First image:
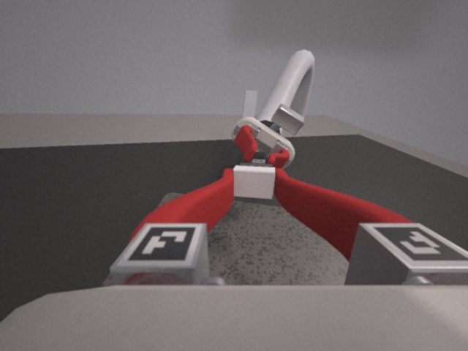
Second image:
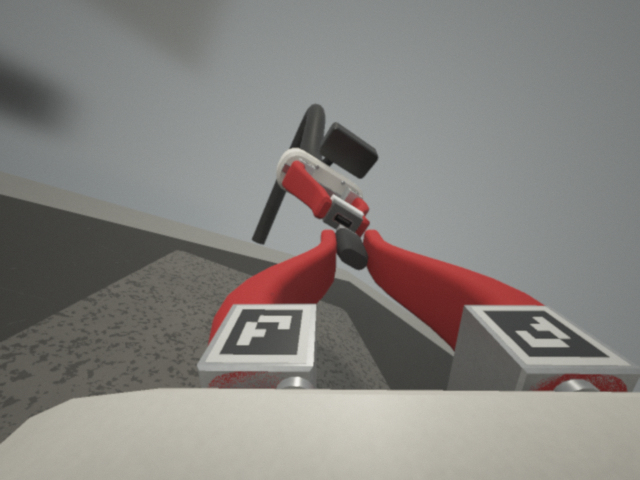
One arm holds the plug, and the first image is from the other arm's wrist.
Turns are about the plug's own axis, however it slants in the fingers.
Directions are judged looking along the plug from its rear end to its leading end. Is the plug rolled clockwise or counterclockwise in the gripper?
clockwise
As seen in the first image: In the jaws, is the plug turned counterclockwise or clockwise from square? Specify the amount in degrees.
counterclockwise, 31 degrees
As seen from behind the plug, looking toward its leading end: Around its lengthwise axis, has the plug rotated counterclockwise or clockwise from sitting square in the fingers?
clockwise
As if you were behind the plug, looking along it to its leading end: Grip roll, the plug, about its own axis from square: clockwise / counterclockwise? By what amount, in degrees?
clockwise, 31 degrees
